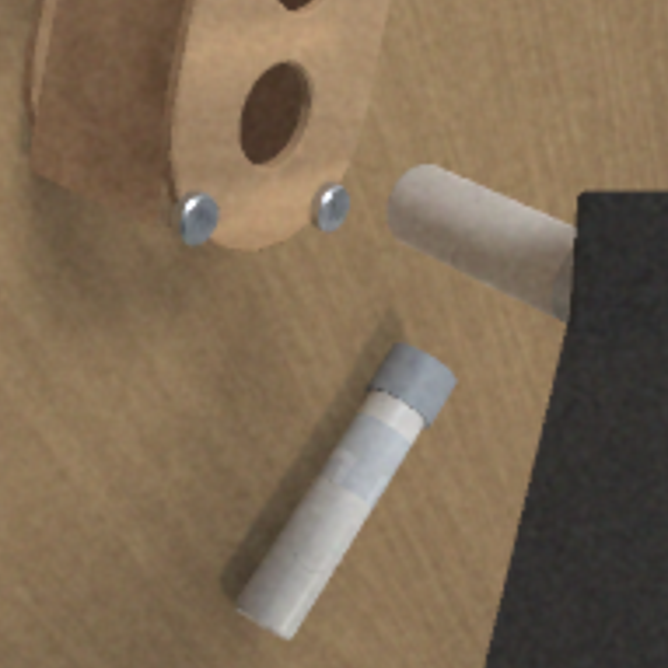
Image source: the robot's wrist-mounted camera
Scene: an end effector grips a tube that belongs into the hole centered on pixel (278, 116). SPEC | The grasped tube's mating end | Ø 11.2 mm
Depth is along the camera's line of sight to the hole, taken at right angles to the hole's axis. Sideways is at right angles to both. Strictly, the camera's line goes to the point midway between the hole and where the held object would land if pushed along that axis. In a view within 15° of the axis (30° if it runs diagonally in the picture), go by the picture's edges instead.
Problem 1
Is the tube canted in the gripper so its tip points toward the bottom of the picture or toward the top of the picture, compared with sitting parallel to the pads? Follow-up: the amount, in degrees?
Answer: 0 degrees
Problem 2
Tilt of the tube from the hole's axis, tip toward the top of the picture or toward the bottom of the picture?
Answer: Up
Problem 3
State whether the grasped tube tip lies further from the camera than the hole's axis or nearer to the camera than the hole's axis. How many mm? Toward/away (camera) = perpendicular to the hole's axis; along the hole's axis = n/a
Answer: Further, 24.1 mm
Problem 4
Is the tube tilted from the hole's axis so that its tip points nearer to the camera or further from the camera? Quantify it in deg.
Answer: Further, 6 degrees
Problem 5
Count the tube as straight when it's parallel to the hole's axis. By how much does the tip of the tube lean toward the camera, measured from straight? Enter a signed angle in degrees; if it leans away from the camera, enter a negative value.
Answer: -6°
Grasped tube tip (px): (412,201)
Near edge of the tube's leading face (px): (390,193)
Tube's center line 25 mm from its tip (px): (561,270)
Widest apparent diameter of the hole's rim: 108 px
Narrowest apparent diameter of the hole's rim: 66 px
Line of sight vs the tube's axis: 53 degrees
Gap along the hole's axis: 6.9 mm
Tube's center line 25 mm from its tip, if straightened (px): (577,256)
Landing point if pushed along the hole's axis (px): (371,186)
